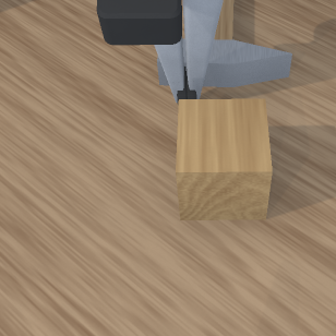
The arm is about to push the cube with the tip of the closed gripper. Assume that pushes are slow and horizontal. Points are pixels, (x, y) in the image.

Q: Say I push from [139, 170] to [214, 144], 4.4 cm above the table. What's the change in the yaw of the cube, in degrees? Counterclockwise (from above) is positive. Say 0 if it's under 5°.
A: 0
